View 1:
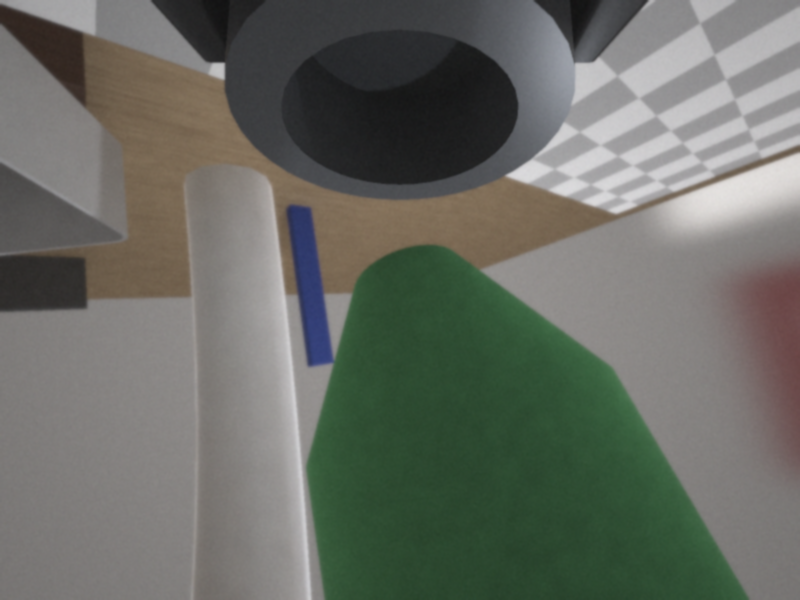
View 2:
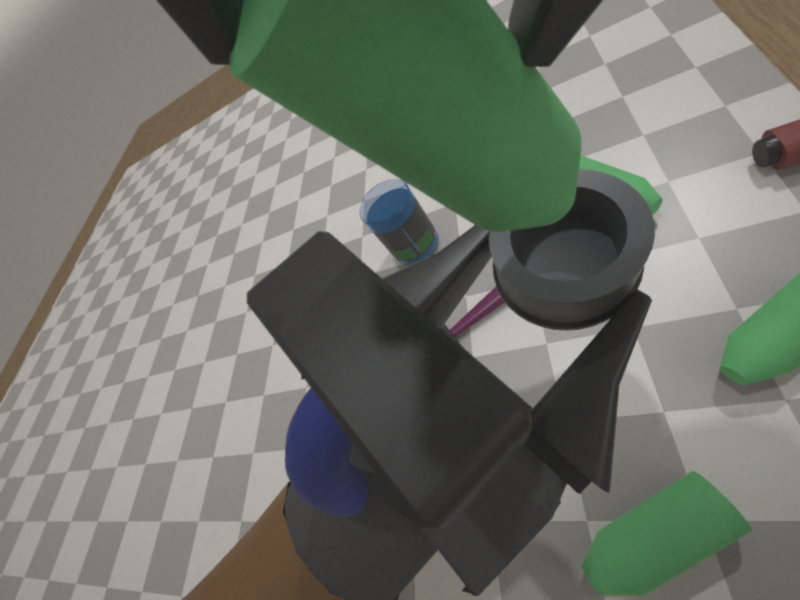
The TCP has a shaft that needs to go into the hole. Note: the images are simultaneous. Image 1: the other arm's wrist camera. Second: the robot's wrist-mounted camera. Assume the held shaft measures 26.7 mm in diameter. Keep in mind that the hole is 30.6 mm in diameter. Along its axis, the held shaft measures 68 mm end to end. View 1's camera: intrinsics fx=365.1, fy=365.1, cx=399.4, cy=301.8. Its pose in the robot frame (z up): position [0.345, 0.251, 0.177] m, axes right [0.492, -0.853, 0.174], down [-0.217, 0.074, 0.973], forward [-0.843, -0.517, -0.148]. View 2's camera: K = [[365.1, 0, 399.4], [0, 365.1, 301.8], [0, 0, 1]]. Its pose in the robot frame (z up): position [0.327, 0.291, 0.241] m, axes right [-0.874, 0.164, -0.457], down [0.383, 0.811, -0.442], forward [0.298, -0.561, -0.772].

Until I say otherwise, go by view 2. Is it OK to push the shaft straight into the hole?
Not yet. Tilt the shaft's rear end 24° to the right and 7° away from the viewer, pivoting on its leading end. Shift the shaft 4 mm to the right and 4 mm away from the viewer. Then guide it straight in.
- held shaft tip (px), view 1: (408, 280)
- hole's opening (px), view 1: (399, 130)
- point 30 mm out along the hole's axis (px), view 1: (399, 355)
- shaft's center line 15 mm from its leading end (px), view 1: (455, 416)
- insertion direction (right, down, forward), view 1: [0.00, -0.99, 0.16]
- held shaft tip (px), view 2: (548, 201)
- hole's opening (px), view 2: (565, 231)
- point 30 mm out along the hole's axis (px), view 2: (571, 160)
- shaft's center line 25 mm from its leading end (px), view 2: (489, 148)
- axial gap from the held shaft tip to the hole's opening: 22 mm
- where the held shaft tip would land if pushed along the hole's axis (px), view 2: (548, 245)
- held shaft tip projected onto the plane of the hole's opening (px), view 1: (407, 99)
